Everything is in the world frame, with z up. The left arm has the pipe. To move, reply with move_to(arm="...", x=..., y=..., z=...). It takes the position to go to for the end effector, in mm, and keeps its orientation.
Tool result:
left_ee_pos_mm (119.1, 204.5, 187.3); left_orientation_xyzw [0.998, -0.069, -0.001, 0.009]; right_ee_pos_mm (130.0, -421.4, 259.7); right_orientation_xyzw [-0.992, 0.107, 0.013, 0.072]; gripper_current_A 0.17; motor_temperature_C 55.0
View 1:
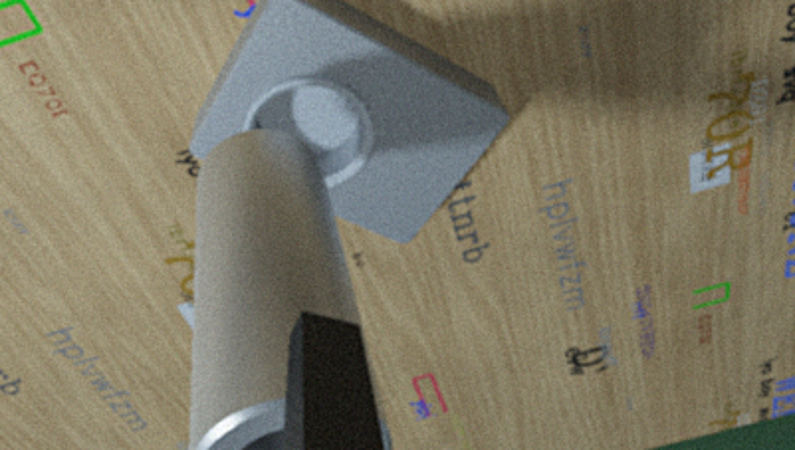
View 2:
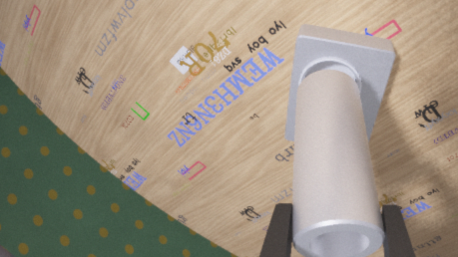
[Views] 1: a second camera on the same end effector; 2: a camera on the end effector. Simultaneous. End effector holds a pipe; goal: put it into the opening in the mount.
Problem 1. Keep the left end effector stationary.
move_to(arm="left", x=119.1, y=204.5, z=187.3)
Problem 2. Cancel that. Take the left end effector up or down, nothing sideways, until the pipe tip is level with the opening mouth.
move_to(arm="left", x=119.1, y=204.5, z=152.6)
